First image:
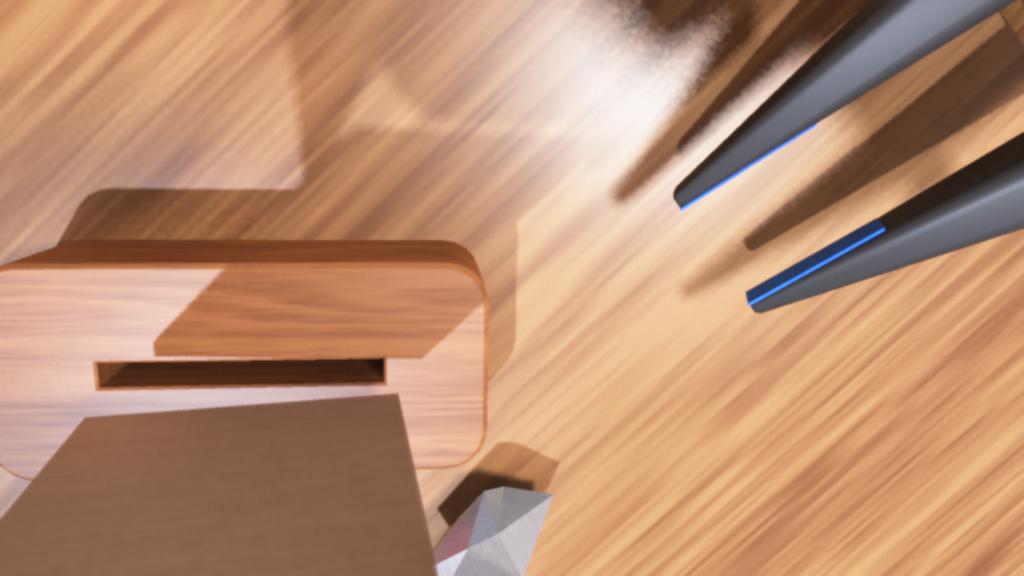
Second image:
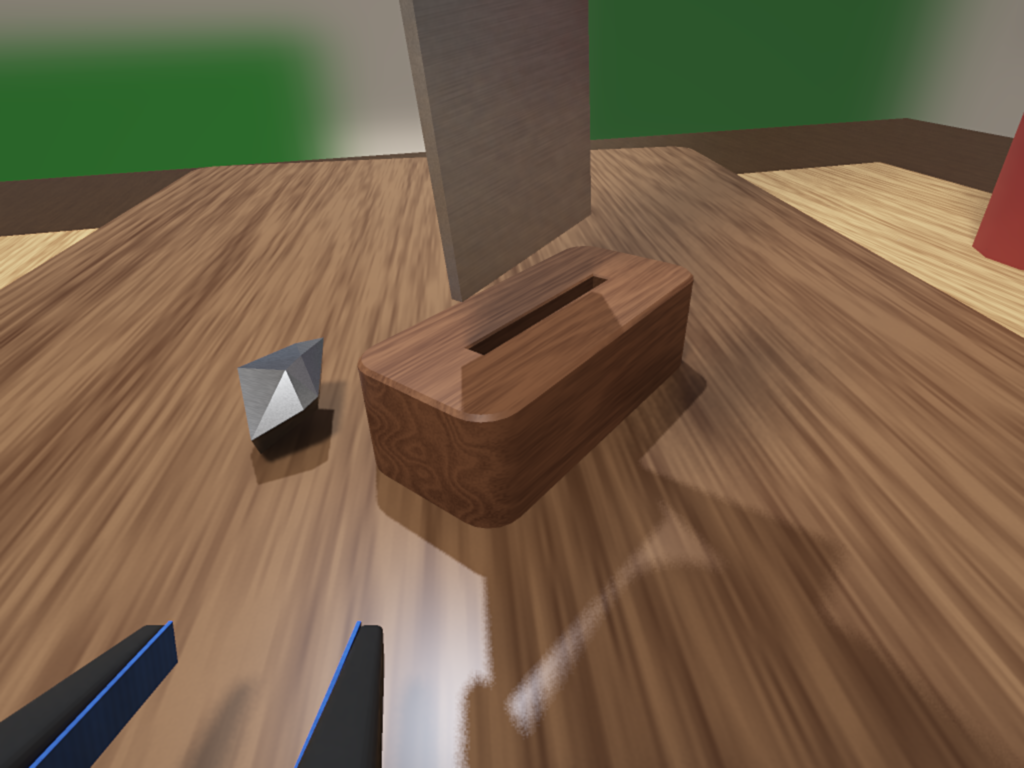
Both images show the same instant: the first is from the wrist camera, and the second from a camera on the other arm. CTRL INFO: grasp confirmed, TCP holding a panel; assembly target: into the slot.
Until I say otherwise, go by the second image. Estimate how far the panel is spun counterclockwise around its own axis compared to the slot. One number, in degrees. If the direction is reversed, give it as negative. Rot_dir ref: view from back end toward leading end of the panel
1
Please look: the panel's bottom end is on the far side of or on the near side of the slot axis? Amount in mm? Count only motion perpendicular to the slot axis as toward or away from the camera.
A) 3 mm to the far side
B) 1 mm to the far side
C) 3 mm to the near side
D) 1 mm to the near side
C
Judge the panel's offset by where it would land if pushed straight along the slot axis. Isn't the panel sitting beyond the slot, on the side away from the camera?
No
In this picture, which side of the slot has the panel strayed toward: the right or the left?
It has strayed toward the left.
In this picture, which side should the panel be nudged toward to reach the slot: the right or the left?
It should be nudged toward the right.
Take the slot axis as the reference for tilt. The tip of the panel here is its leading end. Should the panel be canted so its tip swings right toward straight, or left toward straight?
Left
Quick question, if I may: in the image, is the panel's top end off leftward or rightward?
It is off 4° leftward.
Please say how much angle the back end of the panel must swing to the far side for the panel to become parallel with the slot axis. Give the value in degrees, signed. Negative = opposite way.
5
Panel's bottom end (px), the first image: [248, 412]
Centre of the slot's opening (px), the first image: [243, 373]
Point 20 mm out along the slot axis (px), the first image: [220, 405]
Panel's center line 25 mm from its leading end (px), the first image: [233, 465]
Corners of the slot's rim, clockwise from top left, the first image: [95, 363], [384, 358], [384, 383], [98, 388]
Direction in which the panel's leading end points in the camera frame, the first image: [-0.22, -0.20, 0.95]
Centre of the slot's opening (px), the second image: [545, 309]
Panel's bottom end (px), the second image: [528, 252]
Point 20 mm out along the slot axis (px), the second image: [545, 244]
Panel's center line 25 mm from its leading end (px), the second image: [521, 161]
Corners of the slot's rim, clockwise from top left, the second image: [467, 347], [593, 274], [608, 278], [483, 353]
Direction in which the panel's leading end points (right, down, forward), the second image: [0.09, 0.79, 0.60]
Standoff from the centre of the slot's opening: 19 mm
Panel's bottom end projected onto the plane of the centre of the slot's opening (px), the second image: [529, 313]
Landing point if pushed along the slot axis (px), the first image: [267, 381]
